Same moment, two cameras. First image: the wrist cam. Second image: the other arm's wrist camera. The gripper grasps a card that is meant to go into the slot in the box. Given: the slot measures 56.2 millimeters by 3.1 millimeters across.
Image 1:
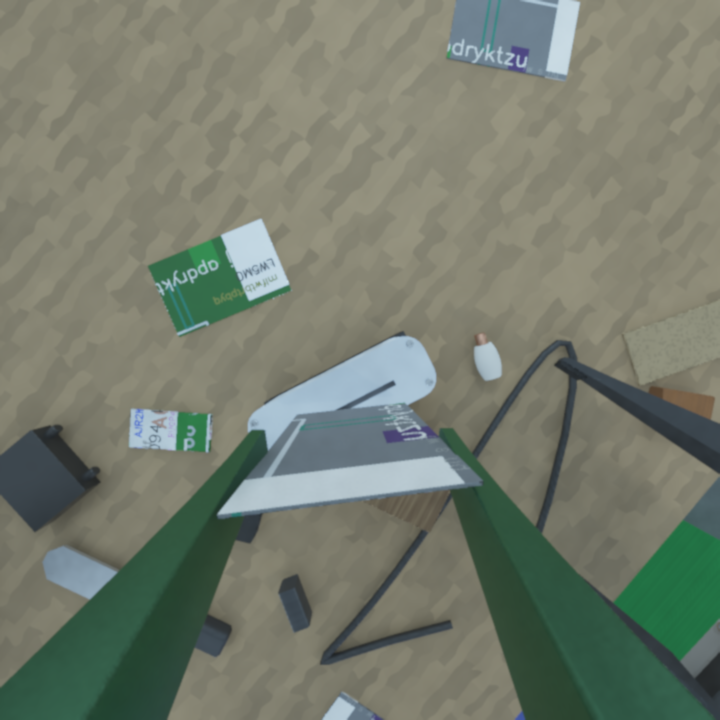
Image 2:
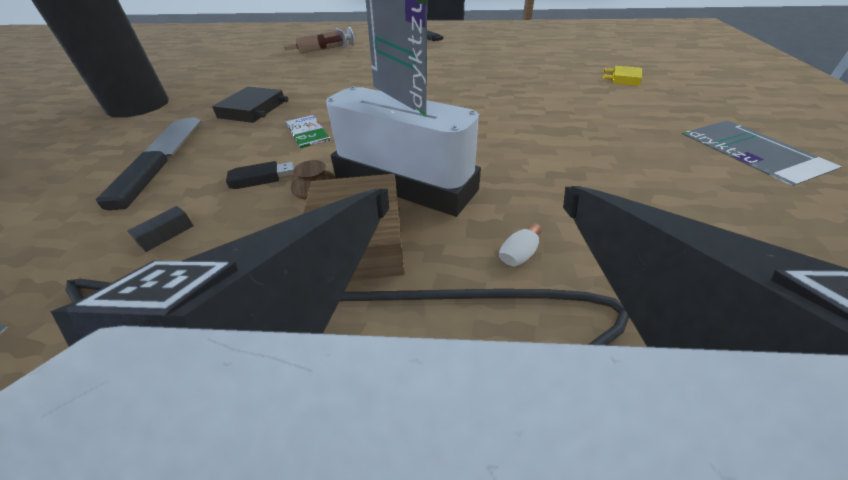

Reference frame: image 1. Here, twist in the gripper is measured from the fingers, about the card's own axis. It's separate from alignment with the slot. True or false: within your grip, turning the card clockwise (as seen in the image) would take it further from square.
False
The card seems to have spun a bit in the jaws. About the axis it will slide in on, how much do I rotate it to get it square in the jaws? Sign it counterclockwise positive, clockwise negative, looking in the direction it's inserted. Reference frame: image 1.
-5°
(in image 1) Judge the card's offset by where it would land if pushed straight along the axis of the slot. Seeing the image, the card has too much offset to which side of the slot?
The right
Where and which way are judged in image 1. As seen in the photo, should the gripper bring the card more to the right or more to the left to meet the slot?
It should bring it more to the left.
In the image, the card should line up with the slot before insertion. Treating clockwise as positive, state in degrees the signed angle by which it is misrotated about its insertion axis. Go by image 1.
+22°
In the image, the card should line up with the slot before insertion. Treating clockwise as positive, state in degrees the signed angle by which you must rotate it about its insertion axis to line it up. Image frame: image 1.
-22°
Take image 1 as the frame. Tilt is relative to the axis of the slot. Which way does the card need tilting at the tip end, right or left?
Right
